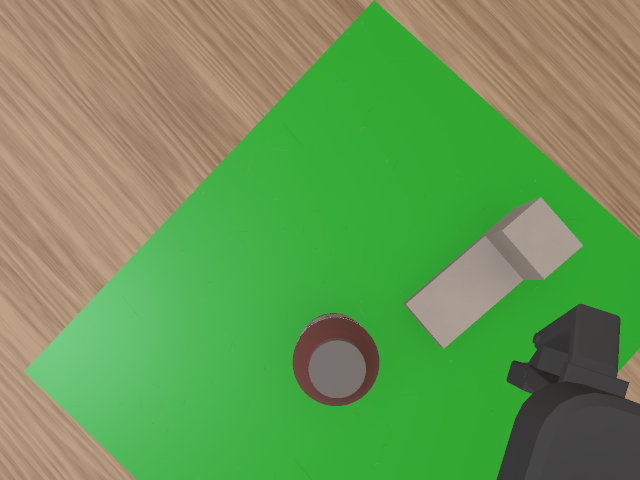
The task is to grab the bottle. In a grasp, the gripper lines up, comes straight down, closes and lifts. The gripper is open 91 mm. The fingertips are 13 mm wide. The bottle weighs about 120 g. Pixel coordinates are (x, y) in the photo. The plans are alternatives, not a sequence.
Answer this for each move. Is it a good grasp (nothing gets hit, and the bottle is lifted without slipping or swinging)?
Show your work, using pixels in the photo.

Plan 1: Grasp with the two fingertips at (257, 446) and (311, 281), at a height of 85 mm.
Way in: clear.
The fingers overlap it by 2 mm from their tips.
They only catch its edge, so the first finger pushes it aside.
Answer: No

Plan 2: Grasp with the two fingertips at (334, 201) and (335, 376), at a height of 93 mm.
Way in: a finger hits the bottle at (321, 383).
Answer: No

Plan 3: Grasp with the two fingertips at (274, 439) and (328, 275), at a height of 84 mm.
Way in: clear.
The fingers overlap it by 32 mm from their tips.
They meet a corner or a slope.
That's too steep for friction to hold.
Answer: No

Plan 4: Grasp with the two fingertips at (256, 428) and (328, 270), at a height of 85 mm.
Way in: clear.
The fingers overlap it by 6 mm from their tips.
They meet a corner or a slope.
That's too steep for friction to hold.
Answer: No

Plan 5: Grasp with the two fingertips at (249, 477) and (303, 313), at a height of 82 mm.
Way in: clear.
The fingers overlap it by 7 mm from their tips.
They only catch its edge, so the first finger pushes it aside.
Answer: No
